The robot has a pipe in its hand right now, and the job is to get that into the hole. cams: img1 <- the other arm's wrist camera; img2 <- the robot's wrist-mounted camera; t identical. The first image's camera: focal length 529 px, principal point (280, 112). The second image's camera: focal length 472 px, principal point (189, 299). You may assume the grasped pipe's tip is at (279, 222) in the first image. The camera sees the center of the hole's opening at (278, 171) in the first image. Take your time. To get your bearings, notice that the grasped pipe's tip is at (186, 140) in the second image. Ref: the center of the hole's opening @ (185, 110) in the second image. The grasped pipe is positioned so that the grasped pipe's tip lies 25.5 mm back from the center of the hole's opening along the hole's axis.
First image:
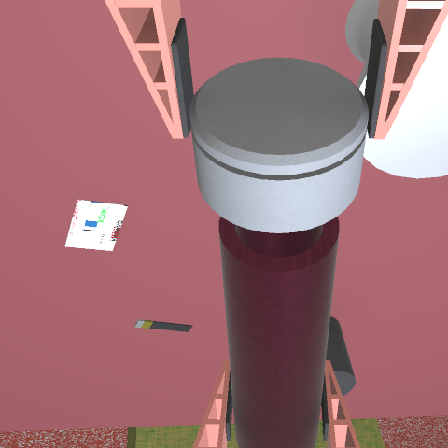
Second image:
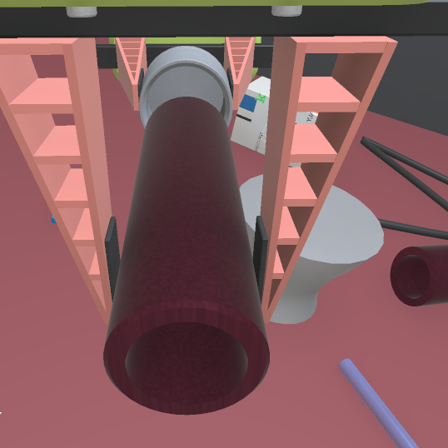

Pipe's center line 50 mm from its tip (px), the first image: (277, 319)
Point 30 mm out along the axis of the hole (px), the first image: (278, 242)
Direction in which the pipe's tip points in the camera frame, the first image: [0.01, -0.82, -0.57]
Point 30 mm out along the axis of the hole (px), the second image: (186, 136)
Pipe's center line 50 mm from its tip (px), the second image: (186, 194)
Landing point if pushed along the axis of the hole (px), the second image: (186, 118)
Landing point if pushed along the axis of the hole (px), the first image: (279, 161)
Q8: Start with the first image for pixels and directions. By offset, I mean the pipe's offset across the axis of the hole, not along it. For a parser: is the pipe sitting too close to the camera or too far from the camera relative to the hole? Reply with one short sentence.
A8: It is too far from the camera.
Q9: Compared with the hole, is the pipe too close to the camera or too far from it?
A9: Too far
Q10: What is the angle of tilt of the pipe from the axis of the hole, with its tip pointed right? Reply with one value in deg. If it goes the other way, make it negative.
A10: 0.3
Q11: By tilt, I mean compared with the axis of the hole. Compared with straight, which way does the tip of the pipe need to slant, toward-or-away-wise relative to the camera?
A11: Toward the camera
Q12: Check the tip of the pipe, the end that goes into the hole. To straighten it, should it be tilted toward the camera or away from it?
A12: Toward the camera
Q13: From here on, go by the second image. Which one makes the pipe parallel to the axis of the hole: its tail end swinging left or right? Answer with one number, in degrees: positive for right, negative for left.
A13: 0.3
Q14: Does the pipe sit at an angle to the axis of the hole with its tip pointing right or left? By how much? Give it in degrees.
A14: Right, 0.3°
